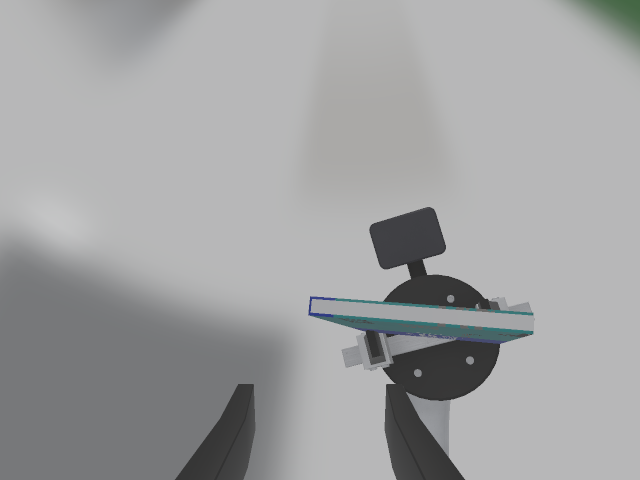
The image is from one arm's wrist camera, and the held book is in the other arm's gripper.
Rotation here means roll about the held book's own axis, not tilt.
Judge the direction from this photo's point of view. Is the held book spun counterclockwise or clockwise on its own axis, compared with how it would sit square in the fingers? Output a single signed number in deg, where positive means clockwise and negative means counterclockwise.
+19
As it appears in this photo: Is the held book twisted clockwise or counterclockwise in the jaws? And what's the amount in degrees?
Clockwise, 19 degrees
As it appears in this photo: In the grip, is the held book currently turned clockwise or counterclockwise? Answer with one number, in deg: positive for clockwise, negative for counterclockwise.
+19
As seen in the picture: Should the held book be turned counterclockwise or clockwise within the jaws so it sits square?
Counterclockwise
